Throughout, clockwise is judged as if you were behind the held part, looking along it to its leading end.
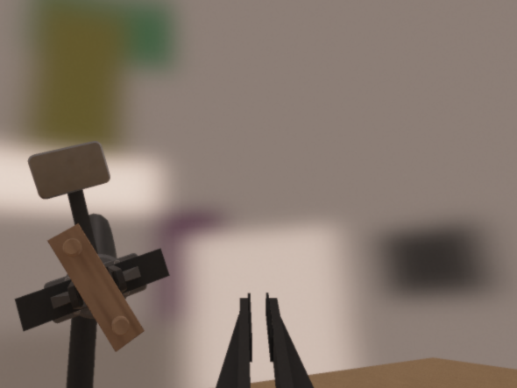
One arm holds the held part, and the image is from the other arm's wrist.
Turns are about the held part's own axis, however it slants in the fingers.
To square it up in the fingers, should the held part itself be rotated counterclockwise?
Yes
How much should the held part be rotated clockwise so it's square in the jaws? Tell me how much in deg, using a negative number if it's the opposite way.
-14
